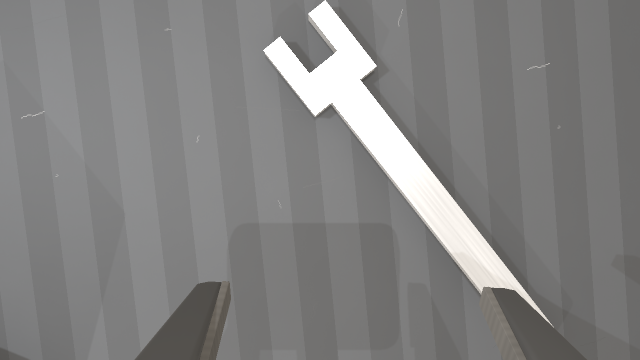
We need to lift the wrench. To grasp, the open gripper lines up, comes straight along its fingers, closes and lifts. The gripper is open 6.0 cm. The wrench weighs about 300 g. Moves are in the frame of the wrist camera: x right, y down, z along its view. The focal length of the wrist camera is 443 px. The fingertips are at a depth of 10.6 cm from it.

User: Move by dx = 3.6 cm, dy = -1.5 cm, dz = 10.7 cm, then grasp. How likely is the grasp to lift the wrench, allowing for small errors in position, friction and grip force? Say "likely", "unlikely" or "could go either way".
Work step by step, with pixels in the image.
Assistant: Open fingertips: (349, 203) and (474, 206)
Their height above the table: 0.9 cm
Way in: clear.
The fingers overlap it by 0.3 cm from their tips.
They meet a corner or a slope.
That's too steep for friction to hold.
Answer: unlikely

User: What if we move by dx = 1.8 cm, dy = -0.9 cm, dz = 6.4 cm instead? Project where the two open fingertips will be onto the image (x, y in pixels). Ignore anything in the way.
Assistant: (310, 224) and (466, 227)

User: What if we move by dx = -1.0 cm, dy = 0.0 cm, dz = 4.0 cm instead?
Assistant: (224, 259) and (405, 263)
